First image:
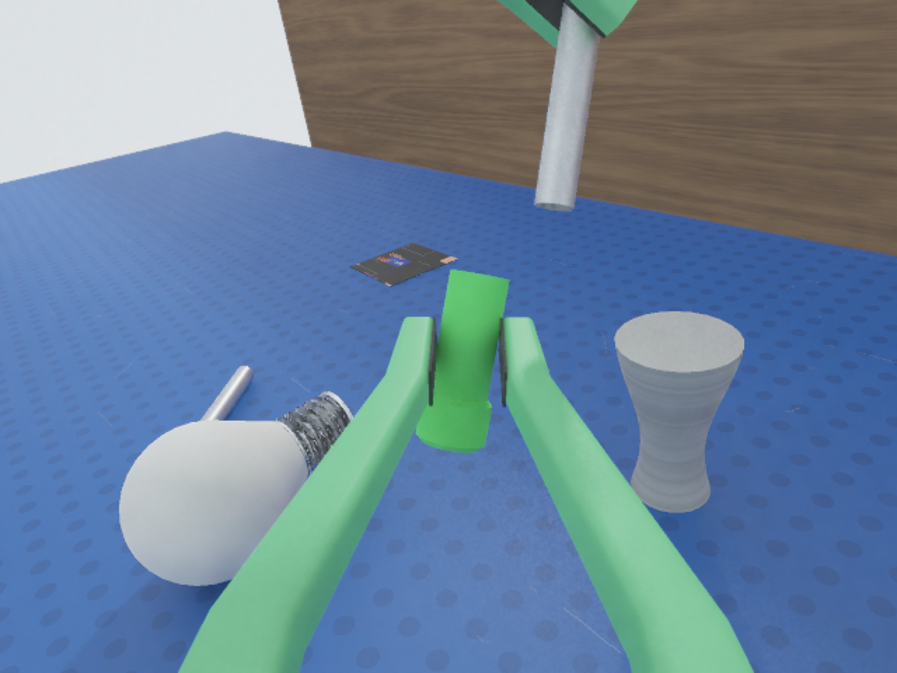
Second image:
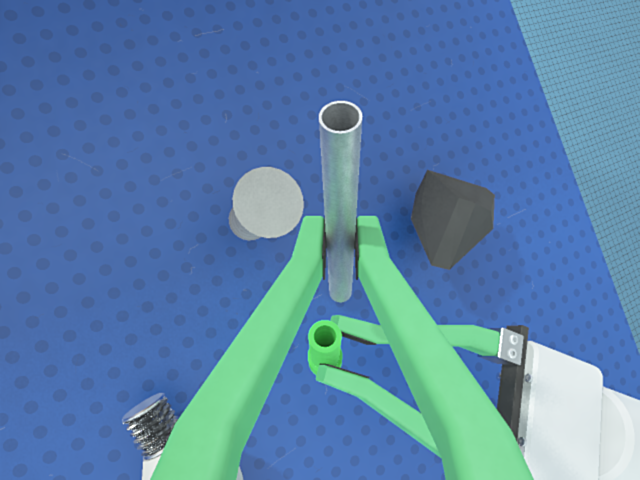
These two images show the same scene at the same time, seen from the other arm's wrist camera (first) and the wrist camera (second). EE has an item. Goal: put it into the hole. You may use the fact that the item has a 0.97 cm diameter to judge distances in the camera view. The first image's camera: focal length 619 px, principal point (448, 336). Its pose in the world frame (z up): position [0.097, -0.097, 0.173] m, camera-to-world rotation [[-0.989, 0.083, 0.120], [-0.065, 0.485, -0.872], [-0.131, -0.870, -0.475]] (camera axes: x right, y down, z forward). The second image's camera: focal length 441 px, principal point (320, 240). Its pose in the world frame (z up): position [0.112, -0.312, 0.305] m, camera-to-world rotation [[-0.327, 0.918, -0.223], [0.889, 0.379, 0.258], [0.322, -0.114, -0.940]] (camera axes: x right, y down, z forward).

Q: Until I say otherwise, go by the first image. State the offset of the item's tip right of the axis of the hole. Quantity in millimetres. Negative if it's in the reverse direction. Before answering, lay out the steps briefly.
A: Tip at (553, 206), hole at (479, 275)
Gap along the axis ≈ 19.3 mm
Pushed straight in, it lands at (539, 285)
Its miss has a component of 60.2 px right
Scale that way ≈ 4.02 px/mm
Offset = 60.2 / 4.02 = 15.0 mm
So: 15.0

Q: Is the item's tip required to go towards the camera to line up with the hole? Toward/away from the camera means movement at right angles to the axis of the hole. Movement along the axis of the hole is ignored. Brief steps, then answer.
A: The first image: tip at (553, 206), hole at (479, 275)
The second image: tip at (340, 291), hole at (324, 336)
Let g be the gap along the axis, d the offset away from the first image's camera, and s the offset to the right in the first image
s ≈ 15.0 mm
In the first image it looks 19.4 mm out along the axis: 1.0 g - 0.03 d = 19.4
In the second image it looks 6.9 mm across the axis (right is positive): -0.95 d + 0.32 s = 6.9
Solving: g = 19.3 mm, d = -2.2 mm
So: no

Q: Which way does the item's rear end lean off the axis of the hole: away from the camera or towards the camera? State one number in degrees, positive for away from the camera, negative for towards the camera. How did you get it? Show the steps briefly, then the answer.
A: Tip at (553, 206)
30 mm back along its center line: (572, 83)
If it were straight, that would be at (577, 82)
The difference has a component of 0.8 px away from the camera
At about 1.52 px/mm, that's 0.8 / 1.52 = 0.5 mm
Its rear end leans asin(0.5 / 30) = 1° that way, so its tip points towards the camera
So: 1

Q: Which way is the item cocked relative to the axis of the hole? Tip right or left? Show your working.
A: Tip at (553, 206)
30 mm back along its center line: (572, 83)
If it were straight, that would be at (577, 82)
The difference has a component of 4.6 px left
At about 4.17 px/mm, that's 4.6 / 4.17 = 1.1 mm
Its rear end leans asin(1.1 / 30) = 2° that way, so its tip points right
So: right
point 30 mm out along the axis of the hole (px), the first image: (501, 155)
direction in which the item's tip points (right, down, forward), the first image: [-0.14, 0.99, 0.05]
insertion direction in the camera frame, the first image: [-0.17, 0.98, 0.07]
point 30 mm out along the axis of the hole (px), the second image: (324, 312)
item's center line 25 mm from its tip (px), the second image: (340, 267)
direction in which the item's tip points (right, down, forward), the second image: [0.04, 0.47, 0.88]
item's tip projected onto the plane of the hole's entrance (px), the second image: (339, 308)

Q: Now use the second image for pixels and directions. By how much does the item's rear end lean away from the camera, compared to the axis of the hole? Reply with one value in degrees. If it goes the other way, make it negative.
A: -2

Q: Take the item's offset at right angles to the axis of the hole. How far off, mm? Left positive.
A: -6.2 mm
